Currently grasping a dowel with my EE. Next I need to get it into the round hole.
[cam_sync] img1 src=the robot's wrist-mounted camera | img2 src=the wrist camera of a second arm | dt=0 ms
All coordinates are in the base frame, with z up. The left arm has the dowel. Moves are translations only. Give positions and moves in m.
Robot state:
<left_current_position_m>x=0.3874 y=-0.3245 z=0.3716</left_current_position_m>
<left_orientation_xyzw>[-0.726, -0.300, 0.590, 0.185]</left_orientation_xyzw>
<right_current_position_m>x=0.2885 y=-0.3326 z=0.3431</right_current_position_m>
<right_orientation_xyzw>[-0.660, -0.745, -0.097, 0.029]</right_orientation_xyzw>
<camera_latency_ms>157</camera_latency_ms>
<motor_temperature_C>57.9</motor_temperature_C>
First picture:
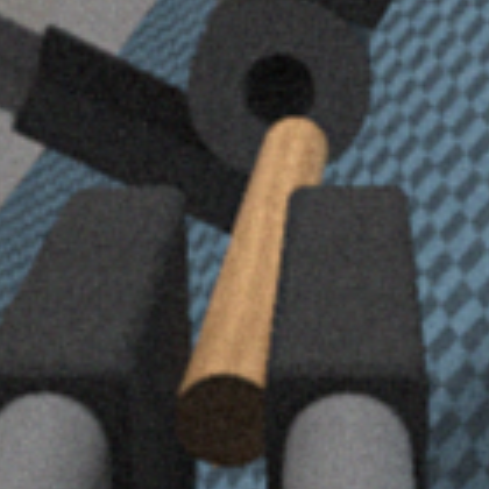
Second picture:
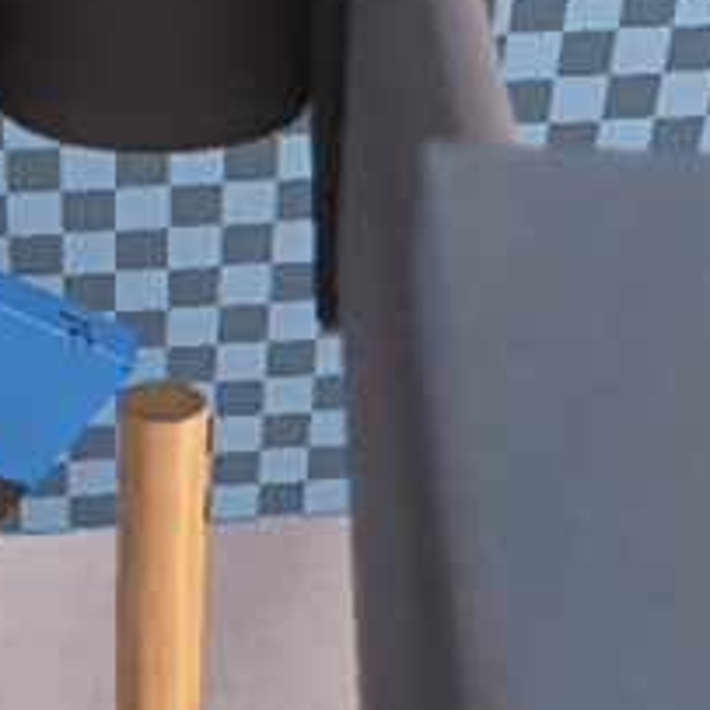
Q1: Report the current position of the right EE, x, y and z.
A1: x=0.2885 y=-0.3326 z=0.3431

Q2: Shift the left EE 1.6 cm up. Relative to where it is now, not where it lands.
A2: x=0.0000 y=0.0000 z=0.0160
